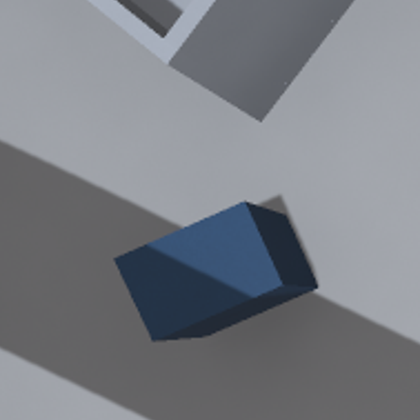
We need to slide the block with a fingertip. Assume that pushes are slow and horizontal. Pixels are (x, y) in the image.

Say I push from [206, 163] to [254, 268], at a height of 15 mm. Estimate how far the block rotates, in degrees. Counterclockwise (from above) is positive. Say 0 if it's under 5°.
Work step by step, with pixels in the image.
In the image, it goes mostly down.
The center of mass is at [223, 274].
The push's line passes right of the center of mass.
Pushing down, right of the center of mass, turns it clockwise.
Answer: -22
